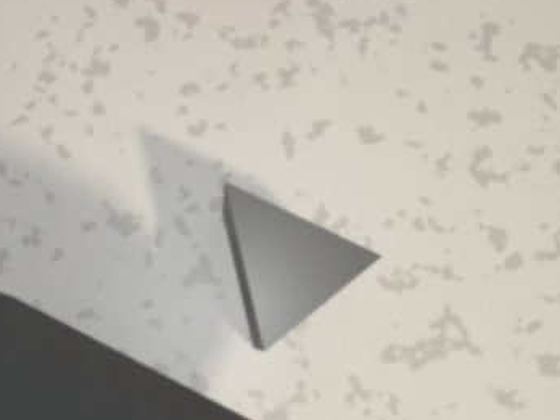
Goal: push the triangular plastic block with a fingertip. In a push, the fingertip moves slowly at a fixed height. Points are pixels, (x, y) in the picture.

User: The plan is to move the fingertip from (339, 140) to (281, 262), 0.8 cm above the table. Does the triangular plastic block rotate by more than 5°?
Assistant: No

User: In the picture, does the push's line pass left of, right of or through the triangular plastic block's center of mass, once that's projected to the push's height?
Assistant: Through it

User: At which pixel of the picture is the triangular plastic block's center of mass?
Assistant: (281, 270)
